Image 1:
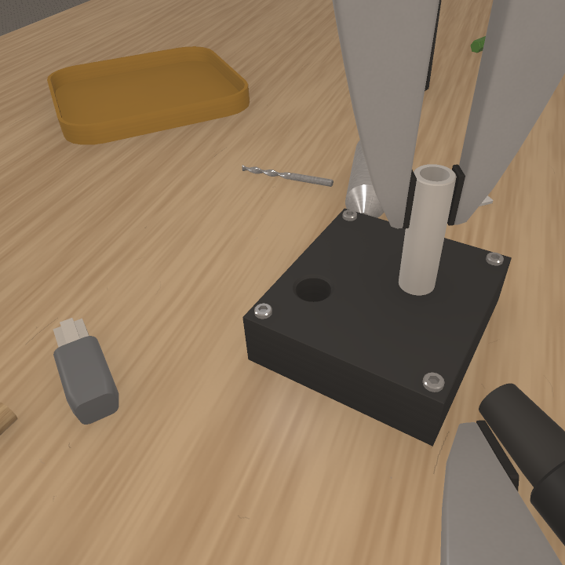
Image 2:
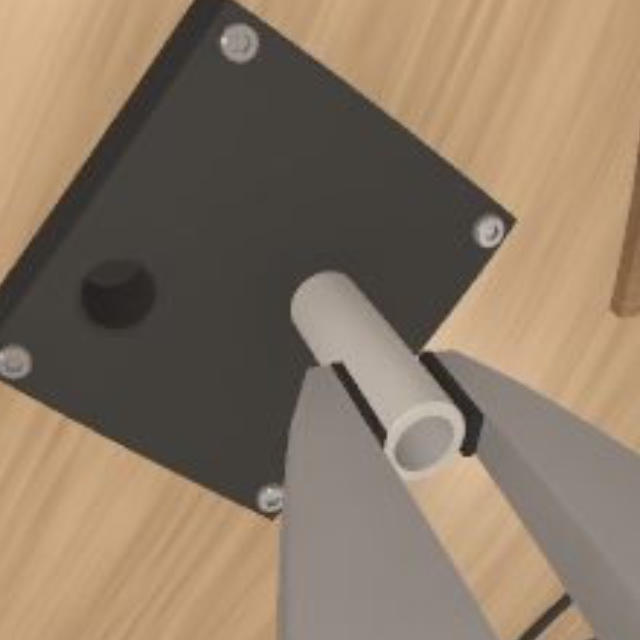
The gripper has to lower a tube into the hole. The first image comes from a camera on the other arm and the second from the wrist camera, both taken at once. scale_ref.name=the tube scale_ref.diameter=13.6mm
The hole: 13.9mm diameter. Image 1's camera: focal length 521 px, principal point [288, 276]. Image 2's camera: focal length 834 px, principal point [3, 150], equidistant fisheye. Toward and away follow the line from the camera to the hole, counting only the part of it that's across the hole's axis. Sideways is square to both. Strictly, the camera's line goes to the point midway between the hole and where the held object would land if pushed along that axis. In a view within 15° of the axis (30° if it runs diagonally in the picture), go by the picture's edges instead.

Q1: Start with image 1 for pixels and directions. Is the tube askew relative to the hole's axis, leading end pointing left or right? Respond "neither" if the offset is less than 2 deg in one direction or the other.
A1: neither
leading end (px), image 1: [416, 283]
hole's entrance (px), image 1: [313, 287]
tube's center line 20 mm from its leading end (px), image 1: [423, 241]
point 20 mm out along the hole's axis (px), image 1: [313, 246]
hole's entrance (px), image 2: [118, 298]
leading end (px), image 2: [324, 304]
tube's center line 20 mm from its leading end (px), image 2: [361, 354]
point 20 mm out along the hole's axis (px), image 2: [130, 351]
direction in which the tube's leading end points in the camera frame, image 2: [0.03, -0.26, 0.97]
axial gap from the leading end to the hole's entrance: 1.5 mm
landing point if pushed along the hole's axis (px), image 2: [322, 301]
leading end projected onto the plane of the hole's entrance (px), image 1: [416, 286]
